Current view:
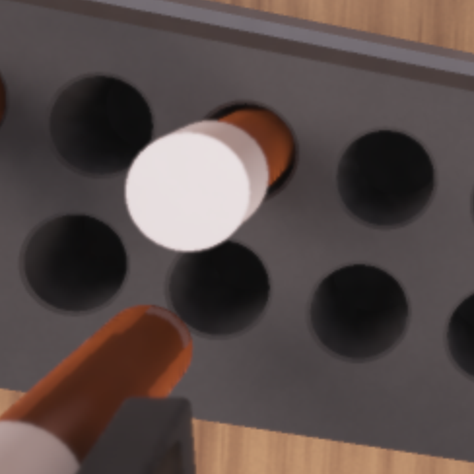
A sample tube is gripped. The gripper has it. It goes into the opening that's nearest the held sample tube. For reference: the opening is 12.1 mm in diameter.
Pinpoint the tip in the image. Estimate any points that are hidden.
(148, 346)
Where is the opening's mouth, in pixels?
(218, 288)
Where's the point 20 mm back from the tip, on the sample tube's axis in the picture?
(97, 399)
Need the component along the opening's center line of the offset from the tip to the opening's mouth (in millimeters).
18.2
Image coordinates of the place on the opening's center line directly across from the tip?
(186, 324)
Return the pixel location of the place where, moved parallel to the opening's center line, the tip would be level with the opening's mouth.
(184, 308)
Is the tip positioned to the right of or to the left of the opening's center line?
Left
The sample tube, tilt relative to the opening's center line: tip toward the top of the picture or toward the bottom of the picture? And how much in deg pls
0°
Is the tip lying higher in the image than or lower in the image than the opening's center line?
Lower
